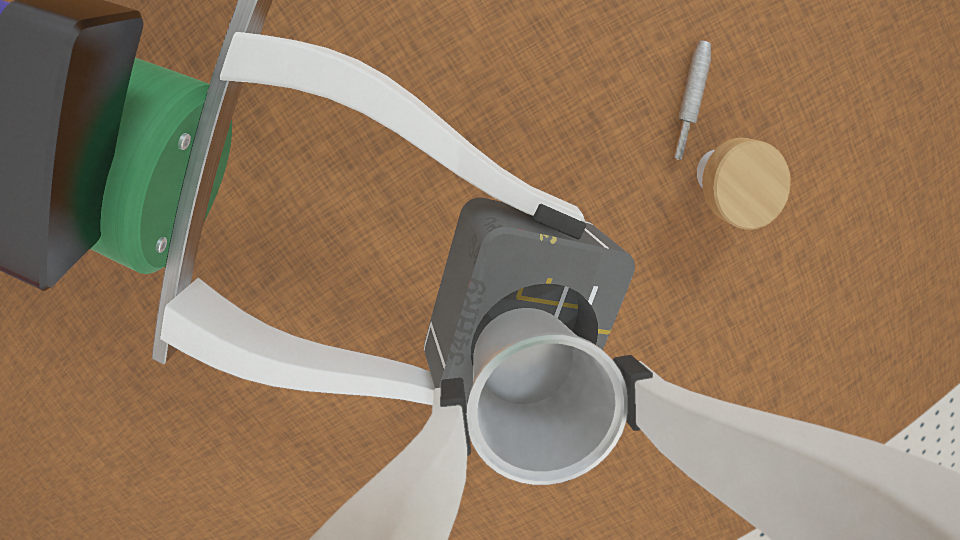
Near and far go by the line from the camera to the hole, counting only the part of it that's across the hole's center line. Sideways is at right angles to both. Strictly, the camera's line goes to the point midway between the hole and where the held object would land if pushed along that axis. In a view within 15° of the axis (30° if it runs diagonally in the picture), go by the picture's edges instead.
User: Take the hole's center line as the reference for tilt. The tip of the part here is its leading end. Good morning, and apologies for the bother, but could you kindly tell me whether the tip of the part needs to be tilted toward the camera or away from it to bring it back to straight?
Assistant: Toward
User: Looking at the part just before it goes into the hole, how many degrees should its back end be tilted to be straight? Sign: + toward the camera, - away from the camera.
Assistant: -19°
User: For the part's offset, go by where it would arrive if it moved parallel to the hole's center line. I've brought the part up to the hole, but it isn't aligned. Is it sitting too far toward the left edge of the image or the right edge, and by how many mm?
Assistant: The left edge, 5.1 mm
